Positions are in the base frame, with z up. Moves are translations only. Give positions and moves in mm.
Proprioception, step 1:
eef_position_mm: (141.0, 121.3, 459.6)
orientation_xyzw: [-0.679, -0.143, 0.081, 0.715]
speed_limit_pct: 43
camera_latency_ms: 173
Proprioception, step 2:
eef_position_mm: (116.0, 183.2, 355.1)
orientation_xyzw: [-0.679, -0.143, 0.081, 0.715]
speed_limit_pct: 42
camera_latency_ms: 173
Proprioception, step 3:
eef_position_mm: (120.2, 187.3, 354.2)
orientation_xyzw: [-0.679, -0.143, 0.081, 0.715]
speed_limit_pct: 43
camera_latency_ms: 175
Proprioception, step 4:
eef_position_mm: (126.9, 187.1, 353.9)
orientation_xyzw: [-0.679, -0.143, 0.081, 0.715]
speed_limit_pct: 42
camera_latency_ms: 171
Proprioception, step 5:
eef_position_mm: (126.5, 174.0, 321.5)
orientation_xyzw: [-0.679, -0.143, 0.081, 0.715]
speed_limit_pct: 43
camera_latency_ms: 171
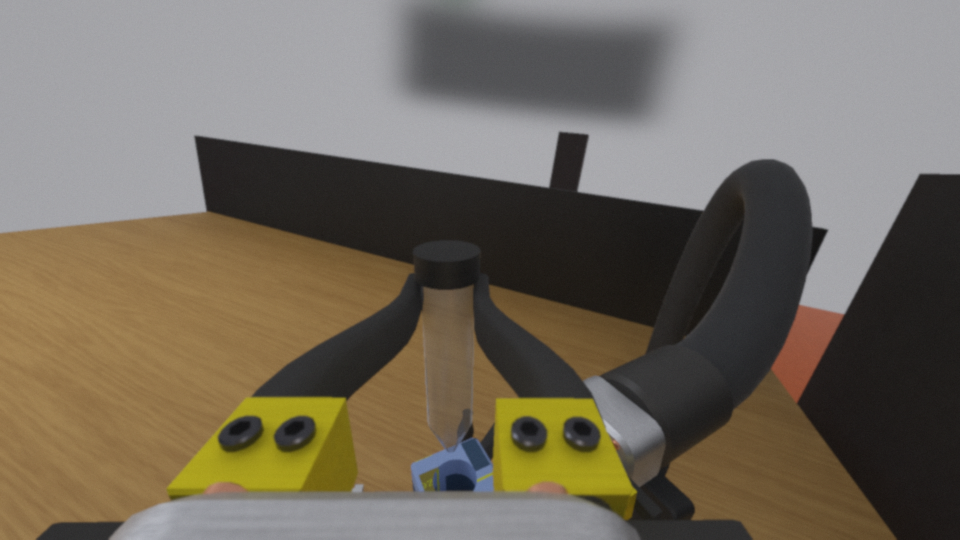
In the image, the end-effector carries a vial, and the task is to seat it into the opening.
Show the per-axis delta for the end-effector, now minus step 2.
(10.5, -9.2, -33.6)

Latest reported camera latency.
171 ms
